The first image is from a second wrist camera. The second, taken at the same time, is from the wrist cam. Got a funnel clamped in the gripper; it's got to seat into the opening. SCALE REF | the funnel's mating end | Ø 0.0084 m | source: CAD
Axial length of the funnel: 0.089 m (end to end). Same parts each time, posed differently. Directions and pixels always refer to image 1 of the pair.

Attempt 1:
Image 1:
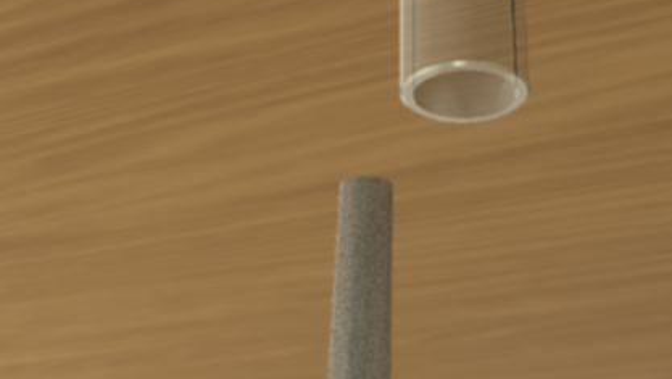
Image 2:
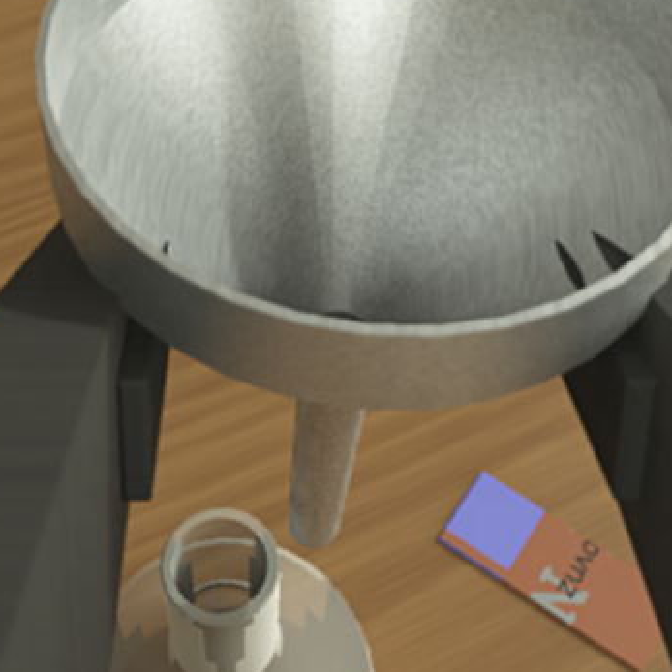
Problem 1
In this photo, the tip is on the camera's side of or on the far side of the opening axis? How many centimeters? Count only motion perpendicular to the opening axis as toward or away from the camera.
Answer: 0.11 cm to the far side
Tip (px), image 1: [366, 184]
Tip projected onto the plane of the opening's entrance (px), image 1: [368, 99]
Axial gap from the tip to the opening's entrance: 1.20 cm

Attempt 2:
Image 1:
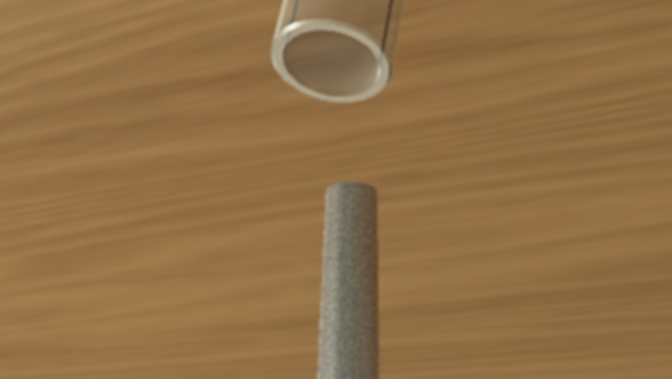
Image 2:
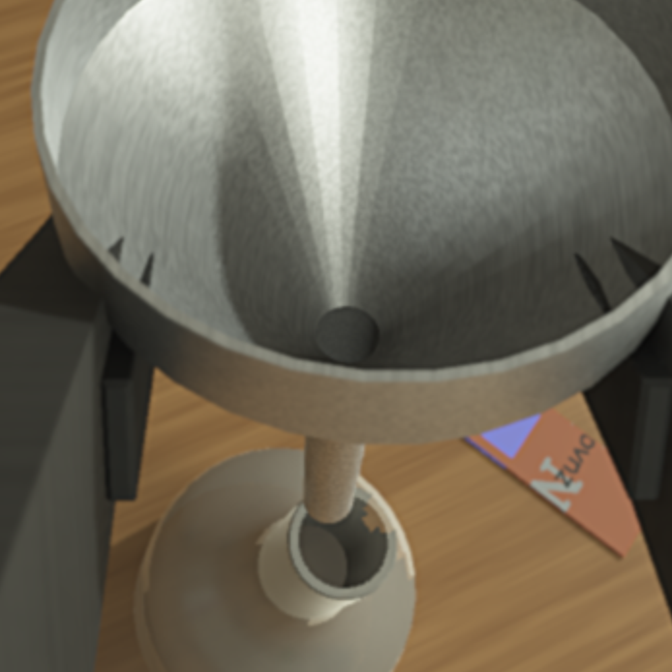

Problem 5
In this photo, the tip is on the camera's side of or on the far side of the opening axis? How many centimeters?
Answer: 0.20 cm to the far side
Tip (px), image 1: [352, 191]
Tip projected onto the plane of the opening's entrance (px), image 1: [372, 83]
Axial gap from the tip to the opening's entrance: 1.85 cm
